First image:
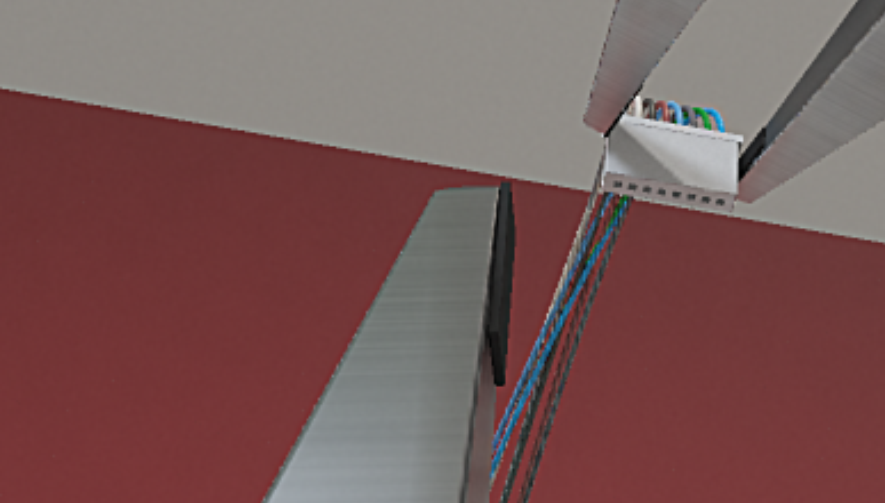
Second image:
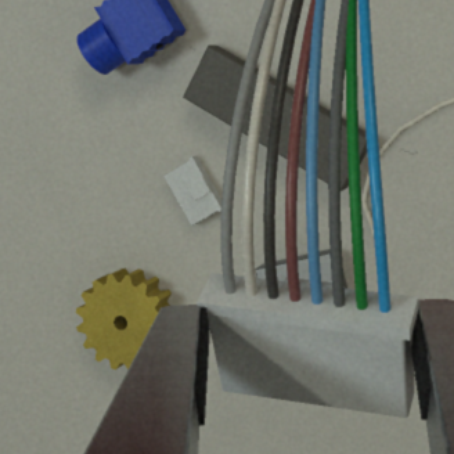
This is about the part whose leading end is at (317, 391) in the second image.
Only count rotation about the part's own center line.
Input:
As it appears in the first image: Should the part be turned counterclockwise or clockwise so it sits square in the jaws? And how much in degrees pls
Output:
Clockwise, 16.9 deg
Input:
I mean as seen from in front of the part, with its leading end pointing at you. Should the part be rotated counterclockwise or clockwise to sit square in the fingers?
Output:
Clockwise
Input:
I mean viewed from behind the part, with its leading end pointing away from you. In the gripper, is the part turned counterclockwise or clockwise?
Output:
Clockwise
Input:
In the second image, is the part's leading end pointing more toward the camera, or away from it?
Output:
Away
